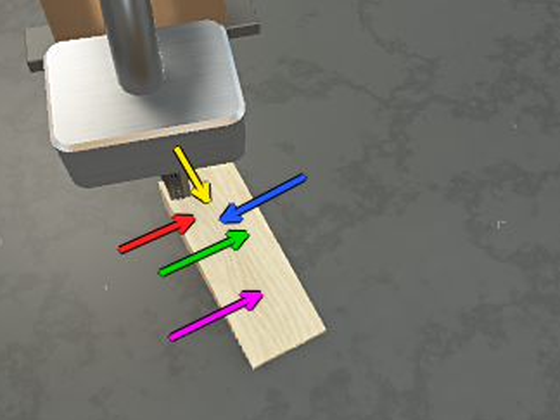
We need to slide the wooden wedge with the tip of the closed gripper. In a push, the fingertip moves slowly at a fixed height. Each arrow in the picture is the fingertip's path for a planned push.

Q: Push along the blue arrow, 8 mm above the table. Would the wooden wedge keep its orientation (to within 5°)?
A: No.
